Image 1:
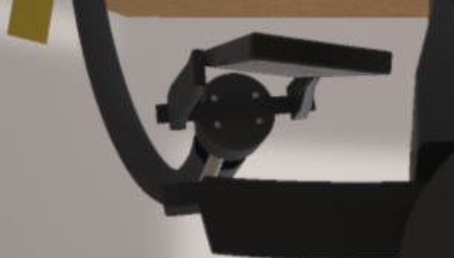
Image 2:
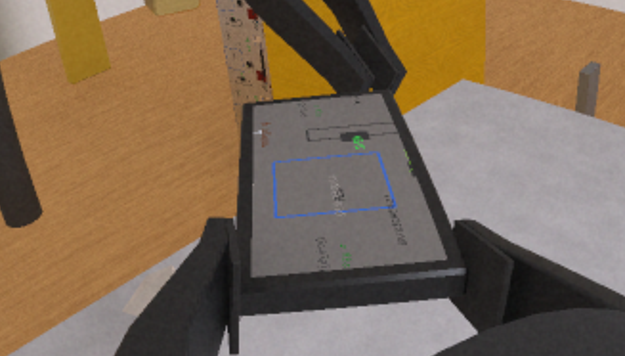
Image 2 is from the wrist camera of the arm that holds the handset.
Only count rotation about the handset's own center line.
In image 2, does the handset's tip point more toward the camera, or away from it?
away
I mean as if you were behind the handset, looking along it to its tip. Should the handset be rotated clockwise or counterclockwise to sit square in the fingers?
clockwise
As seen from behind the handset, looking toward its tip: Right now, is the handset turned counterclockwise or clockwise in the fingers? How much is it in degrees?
counterclockwise, 10.0 deg
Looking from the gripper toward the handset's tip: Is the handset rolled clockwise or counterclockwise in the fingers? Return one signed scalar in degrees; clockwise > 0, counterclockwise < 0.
-10.0
